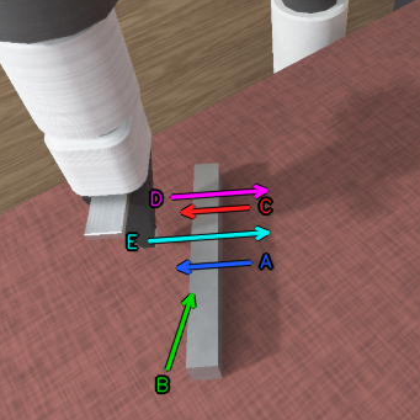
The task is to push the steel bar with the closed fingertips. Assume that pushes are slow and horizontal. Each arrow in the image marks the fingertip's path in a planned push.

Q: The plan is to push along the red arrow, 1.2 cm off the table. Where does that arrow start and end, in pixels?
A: From (248, 207) to (183, 212)

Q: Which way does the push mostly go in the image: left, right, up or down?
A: left

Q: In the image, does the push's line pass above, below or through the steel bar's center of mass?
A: Above it

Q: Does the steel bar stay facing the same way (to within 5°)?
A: No.
